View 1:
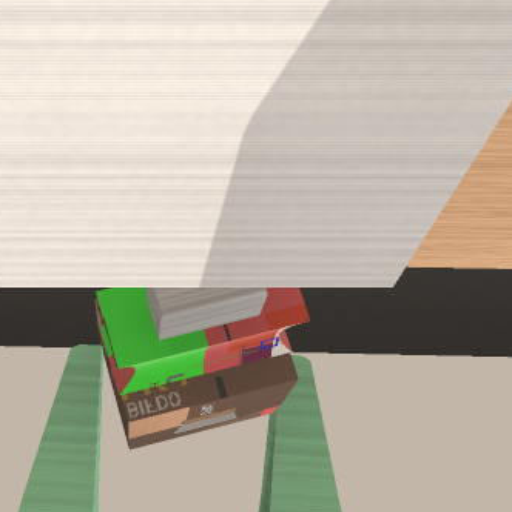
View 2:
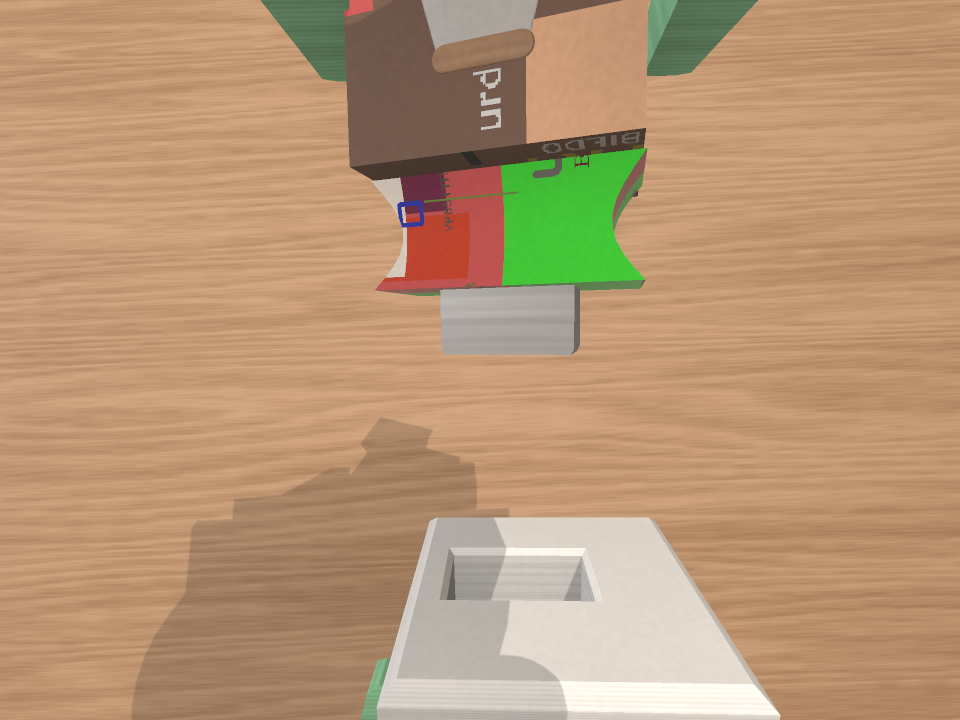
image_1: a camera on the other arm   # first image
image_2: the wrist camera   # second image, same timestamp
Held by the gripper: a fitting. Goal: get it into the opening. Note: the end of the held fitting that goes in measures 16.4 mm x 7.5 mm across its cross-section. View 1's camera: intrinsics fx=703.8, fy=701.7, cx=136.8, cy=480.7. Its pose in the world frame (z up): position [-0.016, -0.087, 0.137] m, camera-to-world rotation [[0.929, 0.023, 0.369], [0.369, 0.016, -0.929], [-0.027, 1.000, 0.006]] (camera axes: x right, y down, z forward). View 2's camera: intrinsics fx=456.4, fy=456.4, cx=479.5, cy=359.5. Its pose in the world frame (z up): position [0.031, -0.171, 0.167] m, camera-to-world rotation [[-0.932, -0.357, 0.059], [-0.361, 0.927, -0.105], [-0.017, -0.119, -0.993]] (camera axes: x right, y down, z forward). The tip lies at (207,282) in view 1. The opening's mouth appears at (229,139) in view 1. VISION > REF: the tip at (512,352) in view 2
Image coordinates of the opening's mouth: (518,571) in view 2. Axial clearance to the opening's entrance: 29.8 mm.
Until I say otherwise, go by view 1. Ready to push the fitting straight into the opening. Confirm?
Not yet. Tilt the fitting's back end 5° toward the camera, pivoting on its tip. Turn it 15° counterclockwise, as seen from its back end. Move the fitting 1.8 mm toward the camera. Then guide it straight in.
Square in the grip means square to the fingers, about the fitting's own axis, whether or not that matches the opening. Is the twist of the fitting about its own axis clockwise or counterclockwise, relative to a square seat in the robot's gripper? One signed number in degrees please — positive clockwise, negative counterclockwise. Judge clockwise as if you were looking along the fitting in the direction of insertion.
18
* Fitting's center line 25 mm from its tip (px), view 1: (193,346)
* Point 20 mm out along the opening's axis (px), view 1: (210,252)
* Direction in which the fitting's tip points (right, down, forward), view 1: [0.00, -0.19, -0.98]
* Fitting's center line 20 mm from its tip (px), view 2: (510,192)
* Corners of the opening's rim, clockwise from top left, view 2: (453,550), (581,551), (596,597), (446,595)
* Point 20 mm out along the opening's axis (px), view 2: (517,430)
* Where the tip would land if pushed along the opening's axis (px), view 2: (513,564)
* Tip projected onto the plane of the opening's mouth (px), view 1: (235,126)
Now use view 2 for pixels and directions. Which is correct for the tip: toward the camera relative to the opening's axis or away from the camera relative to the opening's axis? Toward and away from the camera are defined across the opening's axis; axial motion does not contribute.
Away
